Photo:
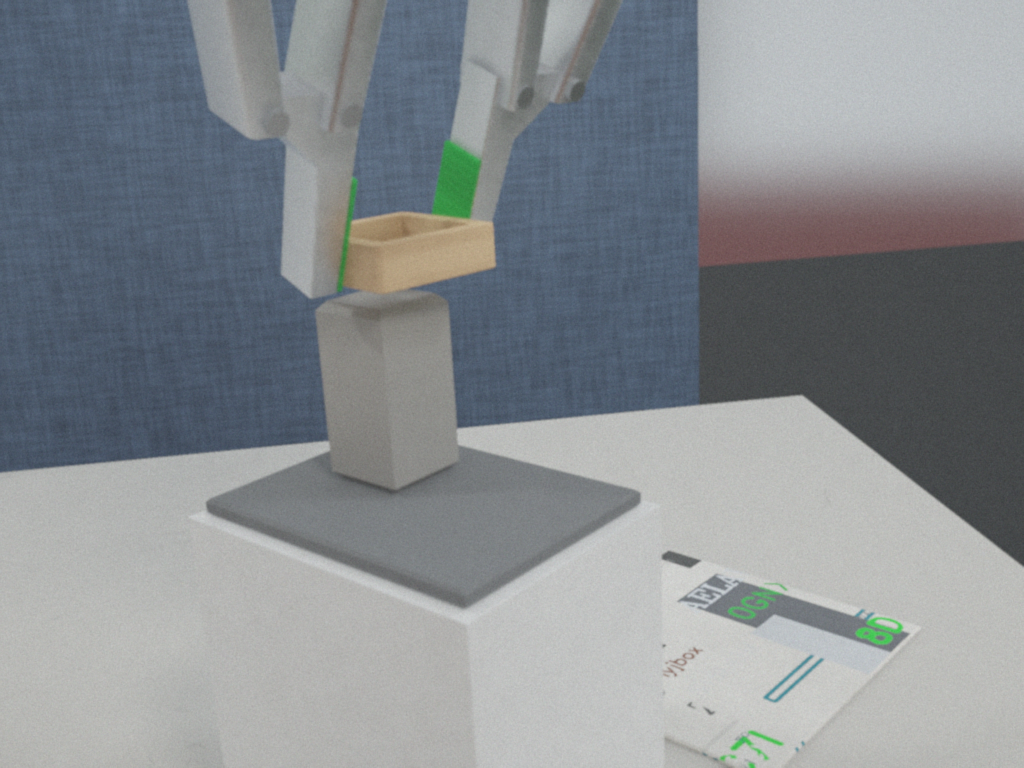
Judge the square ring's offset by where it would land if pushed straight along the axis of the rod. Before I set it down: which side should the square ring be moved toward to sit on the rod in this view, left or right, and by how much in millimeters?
Left, 3.5 millimeters
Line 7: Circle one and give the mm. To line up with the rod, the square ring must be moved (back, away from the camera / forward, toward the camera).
Back, away from the camera, 2.1 mm
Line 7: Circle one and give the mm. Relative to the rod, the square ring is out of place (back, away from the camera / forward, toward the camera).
Forward, toward the camera, 2.1 mm
